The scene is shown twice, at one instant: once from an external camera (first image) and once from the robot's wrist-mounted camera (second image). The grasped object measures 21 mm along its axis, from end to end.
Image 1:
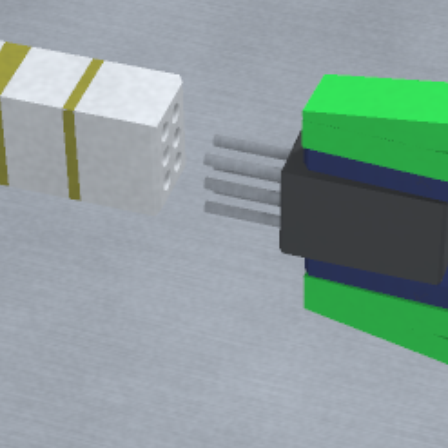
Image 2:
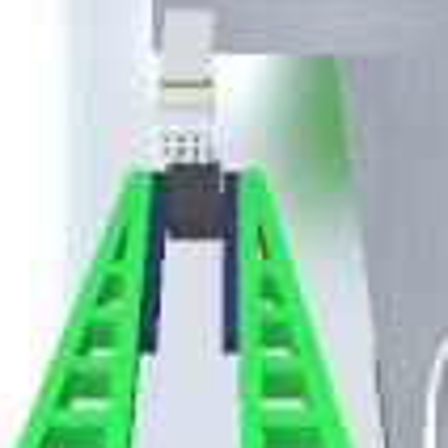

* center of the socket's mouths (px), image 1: x=171, y=146
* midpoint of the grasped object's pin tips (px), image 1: x=210, y=173
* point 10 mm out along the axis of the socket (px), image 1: x=287, y=169
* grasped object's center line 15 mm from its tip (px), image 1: x=386, y=208
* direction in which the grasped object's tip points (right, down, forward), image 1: [-0.95, -0.21, 0.23]
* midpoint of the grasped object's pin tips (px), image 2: x=195, y=155
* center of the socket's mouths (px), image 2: x=182, y=145
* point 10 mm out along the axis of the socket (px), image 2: x=180, y=179
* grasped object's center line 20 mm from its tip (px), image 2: x=195, y=223
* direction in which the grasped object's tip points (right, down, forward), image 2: [-0.03, -0.53, 0.85]
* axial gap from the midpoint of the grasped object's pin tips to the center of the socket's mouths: 3.2 mm
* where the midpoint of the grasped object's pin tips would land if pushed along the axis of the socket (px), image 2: x=195, y=144
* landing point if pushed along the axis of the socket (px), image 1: x=173, y=166
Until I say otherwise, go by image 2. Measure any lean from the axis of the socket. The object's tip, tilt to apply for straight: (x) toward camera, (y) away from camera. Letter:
x
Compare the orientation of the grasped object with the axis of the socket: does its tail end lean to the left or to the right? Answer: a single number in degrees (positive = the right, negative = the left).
1.4
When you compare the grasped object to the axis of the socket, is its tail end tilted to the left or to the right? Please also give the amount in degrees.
right, 1.4 deg
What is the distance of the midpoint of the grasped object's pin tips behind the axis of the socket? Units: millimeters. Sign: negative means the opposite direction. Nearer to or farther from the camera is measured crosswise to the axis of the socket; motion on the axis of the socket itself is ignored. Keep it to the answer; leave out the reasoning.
-0.4
